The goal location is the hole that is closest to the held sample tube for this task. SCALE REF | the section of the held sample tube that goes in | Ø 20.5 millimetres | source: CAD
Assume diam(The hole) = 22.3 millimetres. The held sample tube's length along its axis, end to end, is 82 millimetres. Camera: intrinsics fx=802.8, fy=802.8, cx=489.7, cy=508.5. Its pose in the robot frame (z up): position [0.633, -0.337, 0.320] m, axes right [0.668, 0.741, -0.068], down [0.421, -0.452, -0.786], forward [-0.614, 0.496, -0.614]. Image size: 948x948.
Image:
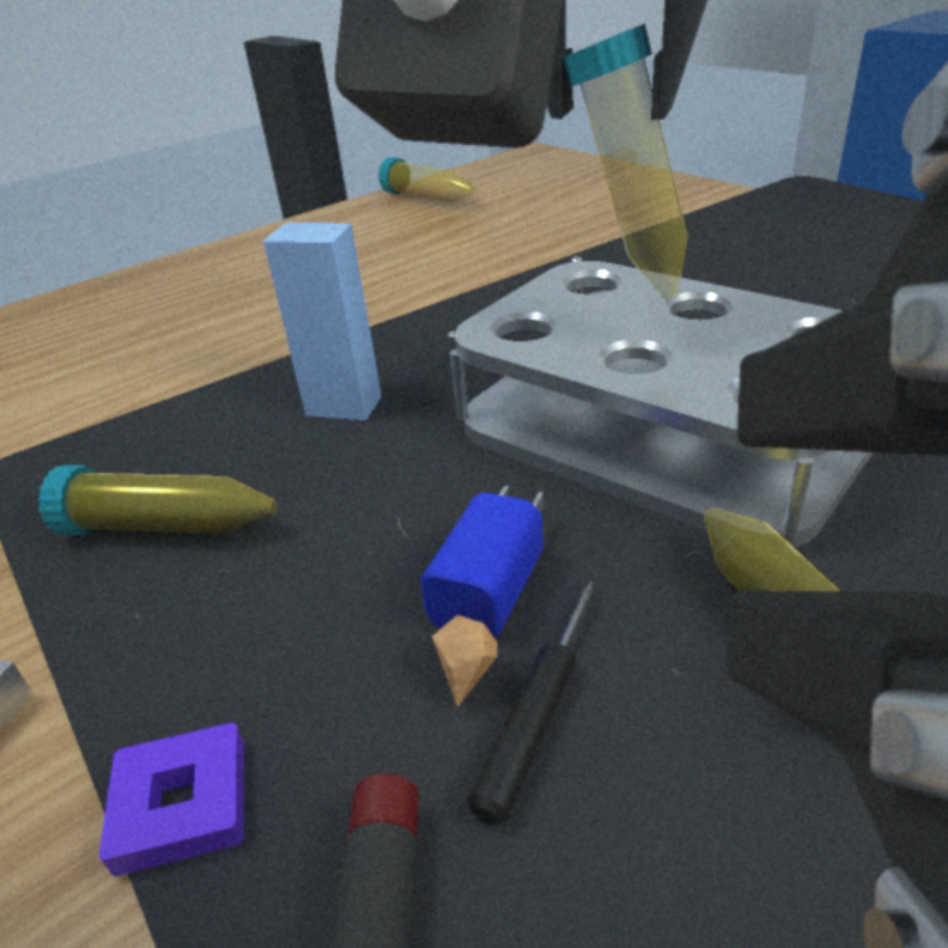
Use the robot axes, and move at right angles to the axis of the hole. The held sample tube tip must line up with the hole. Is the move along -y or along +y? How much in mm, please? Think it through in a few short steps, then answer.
Move right ≈ -11.1 mm, along [0.79, 0.61, 0.00]
Move farther from the camera ≈ -4.9 mm, along [-0.61, 0.79, 0.00]
y: -11.1 × 0.61 + -4.9 × 0.79 = -10.6 mm
Answer: -y, 10.6 mm
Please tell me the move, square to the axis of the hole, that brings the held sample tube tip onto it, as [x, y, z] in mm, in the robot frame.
[-5.8, -10.6, 0.0]
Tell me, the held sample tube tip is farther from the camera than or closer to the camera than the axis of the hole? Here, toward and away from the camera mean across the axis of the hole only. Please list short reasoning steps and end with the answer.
Tip at (670, 297), hole at (635, 356)
Gap along the axis ≈ 20.5 mm
Pushed straight in, it lands at (666, 350)
Its miss has a component of 6.3 px farther from the camera
Scale that way ≈ 1.29 px/mm
Offset = 6.3 / 1.29 = 4.9 mm
Answer: farther
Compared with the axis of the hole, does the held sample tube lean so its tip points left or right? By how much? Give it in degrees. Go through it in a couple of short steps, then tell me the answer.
Tip at (670, 297)
50 mm back along its center line: (632, 149)
If it were straight, that would be at (682, 143)
The difference has a component of 49.7 px left
At about 3.24 px/mm, that's 49.7 / 3.24 = 15.3 mm
Its top leans asin(15.3 / 50) = 18° that way, so its tip points right
Answer: right, 18°
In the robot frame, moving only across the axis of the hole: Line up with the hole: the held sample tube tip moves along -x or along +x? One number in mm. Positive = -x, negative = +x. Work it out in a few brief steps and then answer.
Move right ≈ -11.1 mm, along [0.79, 0.61, 0.00]
Move farther from the camera ≈ -4.9 mm, along [-0.61, 0.79, 0.00]
x: -11.1 × 0.79 + -4.9 × -0.61 = -5.8 mm
Answer: 5.8
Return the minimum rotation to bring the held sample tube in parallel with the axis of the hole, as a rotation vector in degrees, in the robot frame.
[-5, 18, 0]
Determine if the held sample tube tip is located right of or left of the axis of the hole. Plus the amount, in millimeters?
right, 11.1 mm
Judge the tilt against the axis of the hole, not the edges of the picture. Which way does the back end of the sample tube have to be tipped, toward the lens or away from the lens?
Toward the lens
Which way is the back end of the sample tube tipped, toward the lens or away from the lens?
Away from the lens
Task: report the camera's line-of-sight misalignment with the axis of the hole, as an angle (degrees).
63°
